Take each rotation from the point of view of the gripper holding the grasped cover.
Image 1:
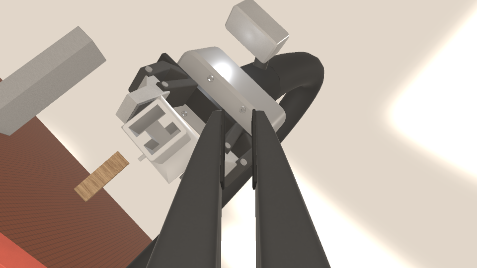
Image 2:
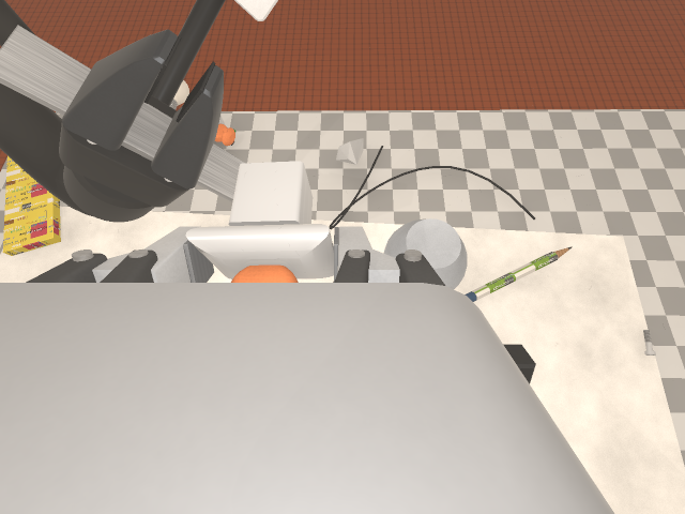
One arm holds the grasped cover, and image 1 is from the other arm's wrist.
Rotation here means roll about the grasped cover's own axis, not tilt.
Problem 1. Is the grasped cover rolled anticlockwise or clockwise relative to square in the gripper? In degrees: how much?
anticlockwise, 4 degrees
